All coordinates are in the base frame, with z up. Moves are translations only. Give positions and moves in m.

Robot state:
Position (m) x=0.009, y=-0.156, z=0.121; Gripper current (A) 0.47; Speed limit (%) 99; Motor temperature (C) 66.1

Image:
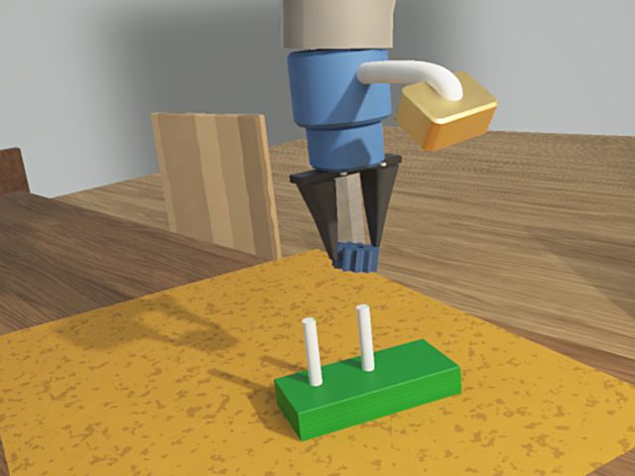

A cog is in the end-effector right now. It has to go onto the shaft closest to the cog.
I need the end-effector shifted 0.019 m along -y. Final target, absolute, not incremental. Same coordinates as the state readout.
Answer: x=0.009, y=-0.175, z=0.121

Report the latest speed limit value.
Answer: 99%
